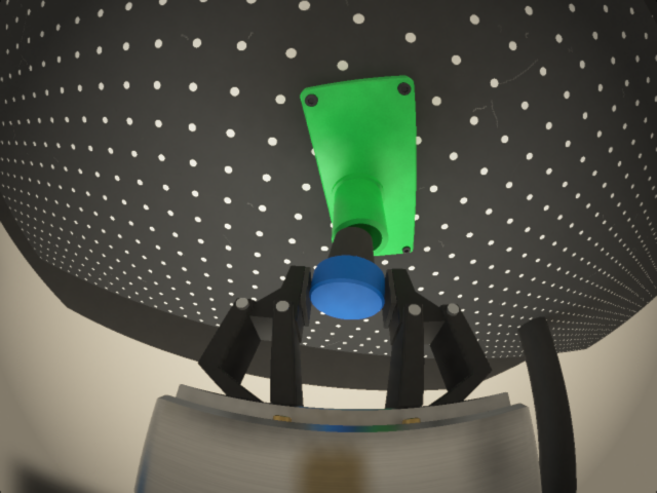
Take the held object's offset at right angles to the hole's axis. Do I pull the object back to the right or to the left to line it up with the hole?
right
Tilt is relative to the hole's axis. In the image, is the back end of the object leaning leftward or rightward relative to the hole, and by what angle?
Leftward, 5°
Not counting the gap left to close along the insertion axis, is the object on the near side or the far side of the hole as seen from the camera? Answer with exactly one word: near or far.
near
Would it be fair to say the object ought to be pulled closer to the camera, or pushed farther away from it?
pushed
